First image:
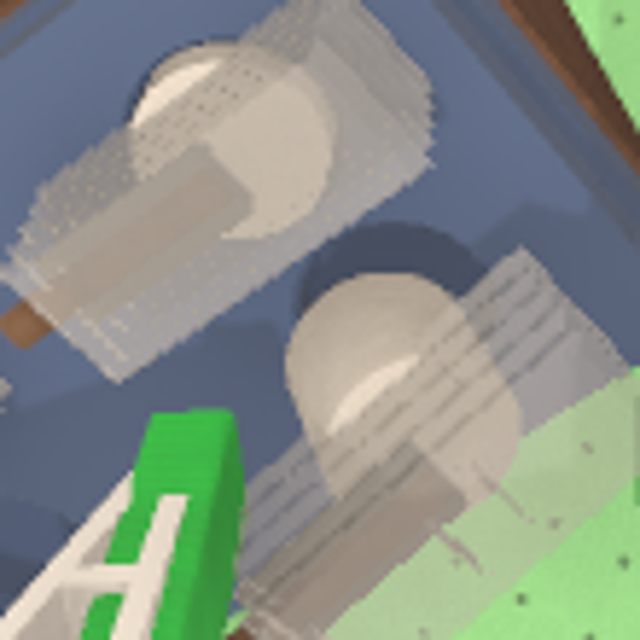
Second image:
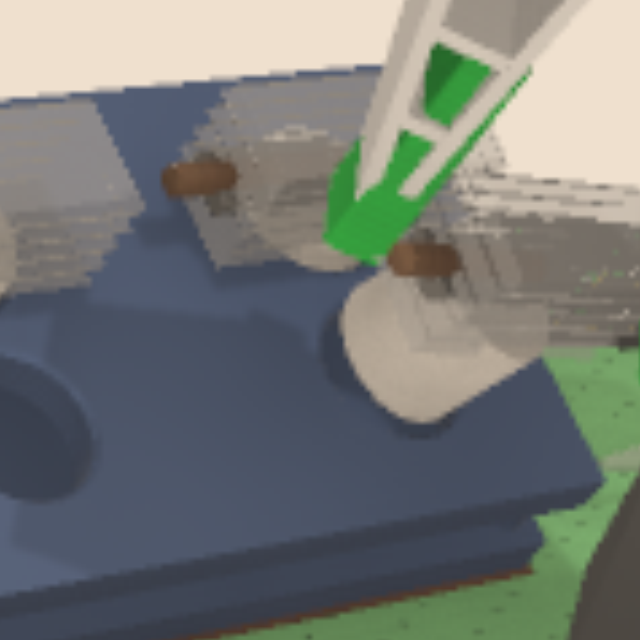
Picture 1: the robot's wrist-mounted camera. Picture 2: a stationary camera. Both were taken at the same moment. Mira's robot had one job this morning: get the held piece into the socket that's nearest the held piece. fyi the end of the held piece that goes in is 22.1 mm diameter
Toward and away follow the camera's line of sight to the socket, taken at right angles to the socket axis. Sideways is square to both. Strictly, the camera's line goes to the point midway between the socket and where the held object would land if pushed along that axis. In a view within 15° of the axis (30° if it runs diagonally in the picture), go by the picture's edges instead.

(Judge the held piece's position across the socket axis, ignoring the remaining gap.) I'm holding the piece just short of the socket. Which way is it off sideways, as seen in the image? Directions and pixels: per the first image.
Left.
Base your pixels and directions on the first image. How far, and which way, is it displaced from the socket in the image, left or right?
2 mm left
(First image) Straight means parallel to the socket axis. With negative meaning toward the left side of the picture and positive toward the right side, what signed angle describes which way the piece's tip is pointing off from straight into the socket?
-17°
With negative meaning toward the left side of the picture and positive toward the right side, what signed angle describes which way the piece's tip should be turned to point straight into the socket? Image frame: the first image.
+17°
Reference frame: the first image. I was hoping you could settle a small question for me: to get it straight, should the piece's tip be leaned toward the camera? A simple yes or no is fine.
Yes
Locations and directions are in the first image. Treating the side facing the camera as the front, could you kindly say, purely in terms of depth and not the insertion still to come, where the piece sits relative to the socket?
Behind it
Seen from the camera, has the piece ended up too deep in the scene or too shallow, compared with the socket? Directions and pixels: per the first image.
Too deep
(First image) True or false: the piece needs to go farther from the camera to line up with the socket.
False
